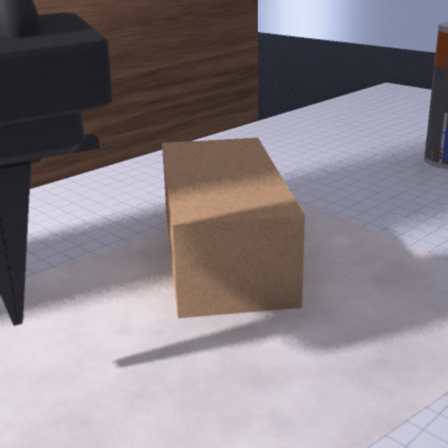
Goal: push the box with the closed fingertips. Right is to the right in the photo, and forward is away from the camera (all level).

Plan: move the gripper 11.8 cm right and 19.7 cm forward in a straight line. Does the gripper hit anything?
Yes
